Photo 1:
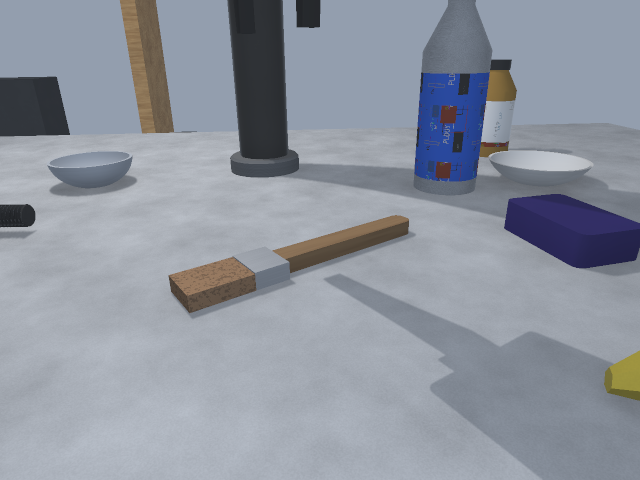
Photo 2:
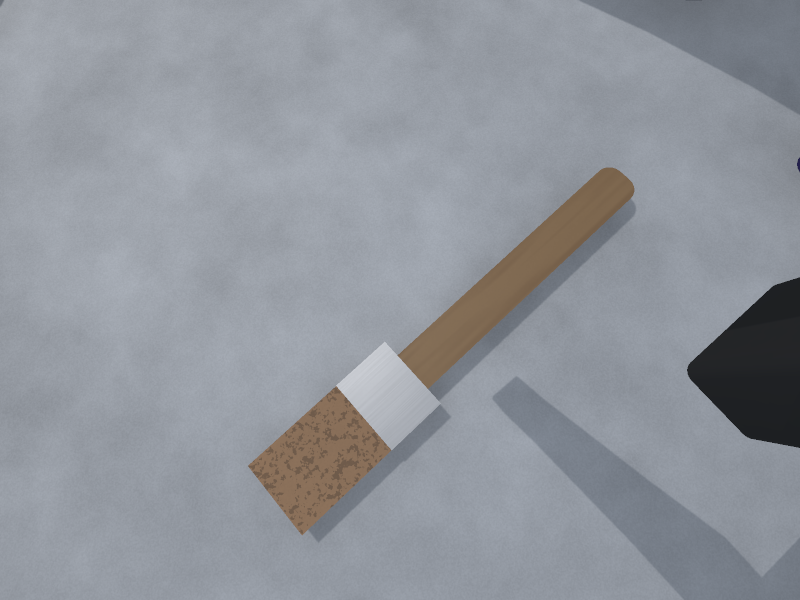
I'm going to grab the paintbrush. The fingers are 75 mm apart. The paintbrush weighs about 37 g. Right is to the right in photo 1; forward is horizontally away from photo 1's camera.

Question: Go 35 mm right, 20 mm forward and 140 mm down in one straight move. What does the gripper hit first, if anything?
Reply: Nothing
